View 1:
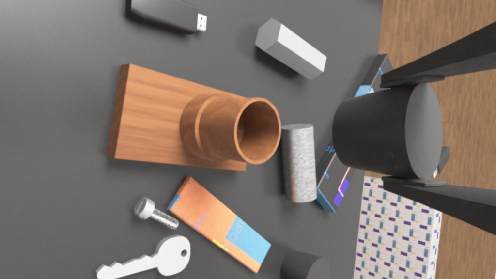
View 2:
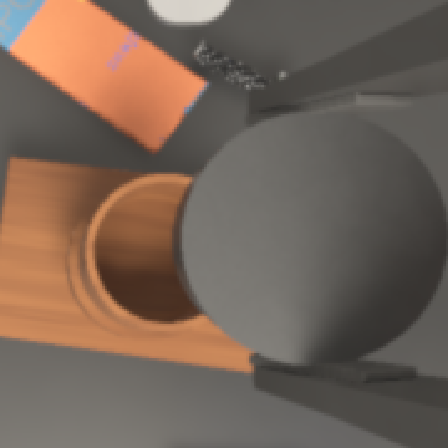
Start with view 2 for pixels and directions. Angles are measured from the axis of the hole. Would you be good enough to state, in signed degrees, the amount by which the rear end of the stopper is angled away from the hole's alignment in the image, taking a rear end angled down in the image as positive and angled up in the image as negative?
+5°
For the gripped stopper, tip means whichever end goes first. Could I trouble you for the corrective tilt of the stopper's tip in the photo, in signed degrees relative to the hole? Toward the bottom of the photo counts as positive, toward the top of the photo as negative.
+5°
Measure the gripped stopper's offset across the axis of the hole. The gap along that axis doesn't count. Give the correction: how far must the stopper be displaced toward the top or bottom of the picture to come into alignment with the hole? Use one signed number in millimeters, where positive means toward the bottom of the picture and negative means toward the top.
-2.3 mm
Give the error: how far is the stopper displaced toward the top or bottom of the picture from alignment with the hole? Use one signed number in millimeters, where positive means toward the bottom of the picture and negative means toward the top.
+2.3 mm
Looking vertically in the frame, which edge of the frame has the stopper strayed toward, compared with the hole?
The bottom edge
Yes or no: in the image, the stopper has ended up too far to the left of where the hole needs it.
No
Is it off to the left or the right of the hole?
right
